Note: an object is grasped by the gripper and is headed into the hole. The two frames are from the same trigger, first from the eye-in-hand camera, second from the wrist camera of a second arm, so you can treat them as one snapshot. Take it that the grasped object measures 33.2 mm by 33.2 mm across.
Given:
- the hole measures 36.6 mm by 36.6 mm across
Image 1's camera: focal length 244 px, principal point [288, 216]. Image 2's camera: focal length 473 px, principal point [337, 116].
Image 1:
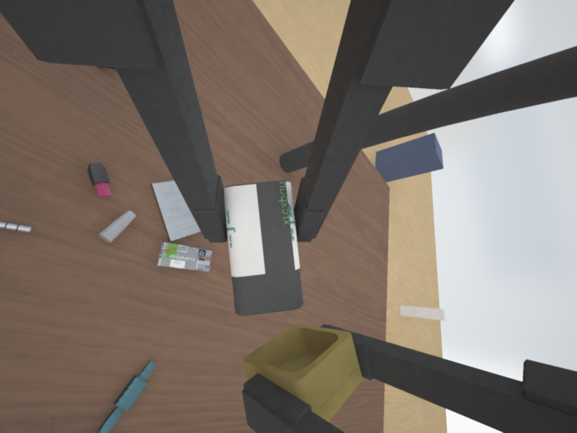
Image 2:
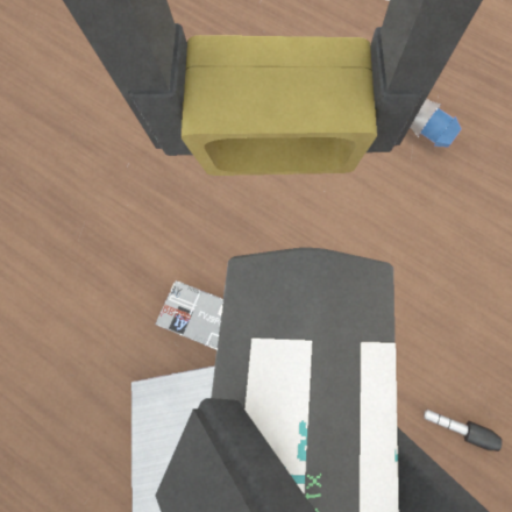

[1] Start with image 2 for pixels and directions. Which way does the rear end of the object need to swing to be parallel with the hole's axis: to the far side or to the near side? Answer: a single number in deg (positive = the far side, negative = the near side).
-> 6
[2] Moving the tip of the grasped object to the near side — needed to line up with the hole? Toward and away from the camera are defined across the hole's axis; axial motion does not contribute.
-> yes
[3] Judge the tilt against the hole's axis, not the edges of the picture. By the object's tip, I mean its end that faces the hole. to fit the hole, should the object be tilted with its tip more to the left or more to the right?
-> left
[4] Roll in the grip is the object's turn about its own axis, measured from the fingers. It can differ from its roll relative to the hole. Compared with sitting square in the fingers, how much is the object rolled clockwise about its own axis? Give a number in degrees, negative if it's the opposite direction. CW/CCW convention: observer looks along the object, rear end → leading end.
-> 4
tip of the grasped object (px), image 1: [270, 302]
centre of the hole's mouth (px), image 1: [296, 346]
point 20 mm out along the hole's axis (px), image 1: [287, 309]
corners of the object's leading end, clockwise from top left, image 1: [244, 297], [298, 290], [303, 308], [235, 317]
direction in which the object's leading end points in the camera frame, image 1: [0.11, 0.99, -0.04]
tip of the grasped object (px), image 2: [311, 261]
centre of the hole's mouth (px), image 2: [281, 157]
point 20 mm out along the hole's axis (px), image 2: [281, 235]
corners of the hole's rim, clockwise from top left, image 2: [198, 138], [361, 136], [342, 170], [219, 173]
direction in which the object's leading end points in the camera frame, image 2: [0.03, -0.90, 0.43]
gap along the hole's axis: 26.4 mm
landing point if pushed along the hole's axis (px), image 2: [309, 159]
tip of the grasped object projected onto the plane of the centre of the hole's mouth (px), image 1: [282, 352]
